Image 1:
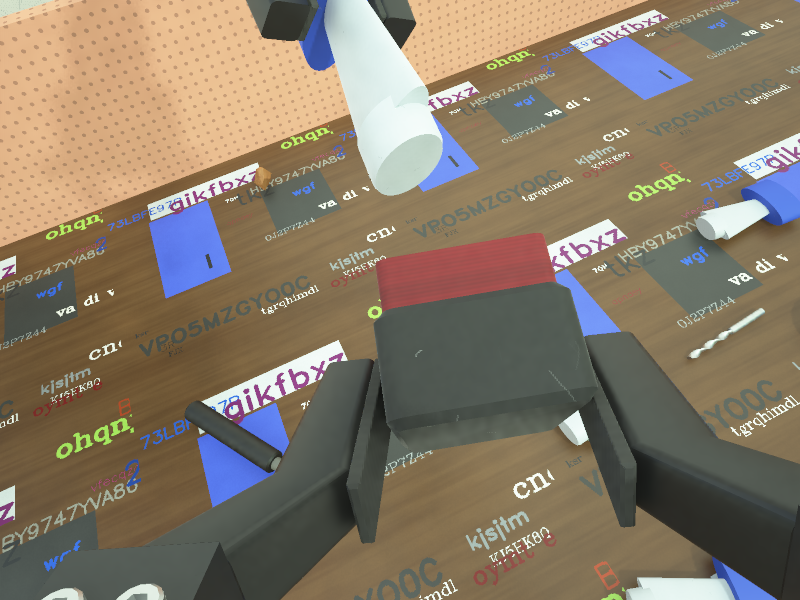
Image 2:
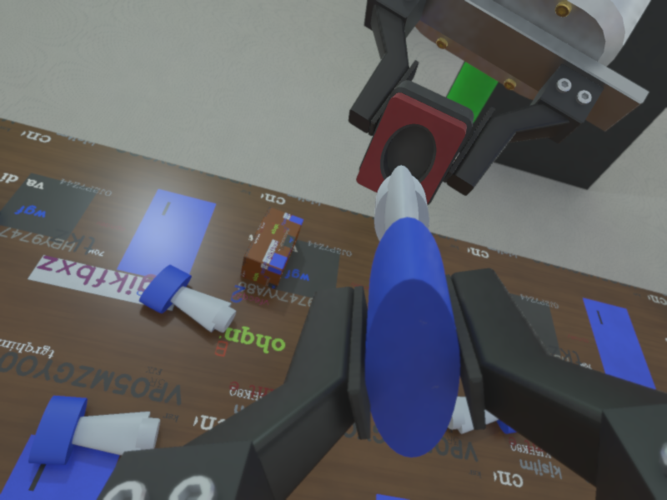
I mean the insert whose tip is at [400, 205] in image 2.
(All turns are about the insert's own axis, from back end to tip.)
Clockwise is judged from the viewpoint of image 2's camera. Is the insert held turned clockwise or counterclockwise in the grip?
Clockwise
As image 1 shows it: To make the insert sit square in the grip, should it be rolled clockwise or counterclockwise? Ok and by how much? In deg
Clockwise, 7°
